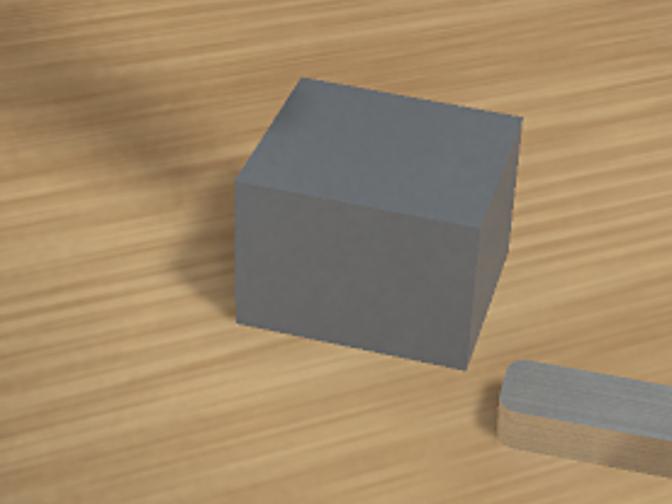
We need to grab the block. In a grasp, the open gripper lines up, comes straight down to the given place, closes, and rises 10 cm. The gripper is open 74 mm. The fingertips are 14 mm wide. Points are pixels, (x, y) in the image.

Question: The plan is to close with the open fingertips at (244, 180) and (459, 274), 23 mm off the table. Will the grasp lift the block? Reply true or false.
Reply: false
